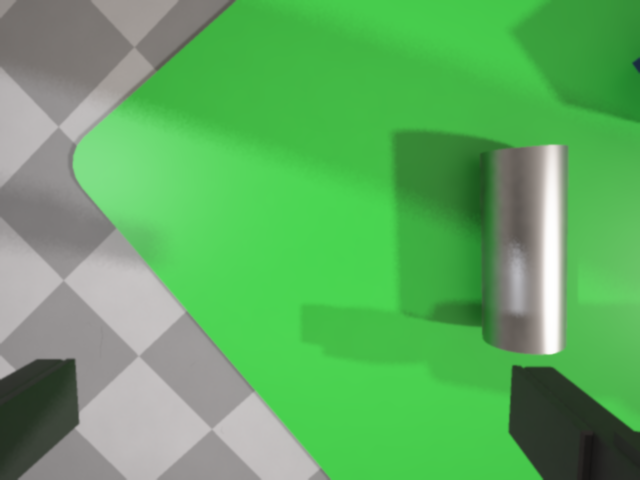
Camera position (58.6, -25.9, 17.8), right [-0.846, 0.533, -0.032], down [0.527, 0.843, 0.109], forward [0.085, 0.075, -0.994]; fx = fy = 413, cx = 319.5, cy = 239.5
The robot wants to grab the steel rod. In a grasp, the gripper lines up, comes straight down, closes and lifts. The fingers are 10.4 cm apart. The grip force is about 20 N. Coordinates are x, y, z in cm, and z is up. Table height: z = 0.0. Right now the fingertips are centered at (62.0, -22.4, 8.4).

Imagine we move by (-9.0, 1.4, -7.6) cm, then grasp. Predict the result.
It's held firmly, and lifts cleanly.

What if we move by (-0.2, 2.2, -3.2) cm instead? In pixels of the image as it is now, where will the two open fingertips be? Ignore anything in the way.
(183, 396) and (508, 402)

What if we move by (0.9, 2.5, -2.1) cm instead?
(143, 439) and (492, 446)

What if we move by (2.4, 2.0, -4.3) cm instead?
(130, 414) and (424, 420)

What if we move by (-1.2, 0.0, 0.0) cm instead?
(119, 365) and (556, 372)
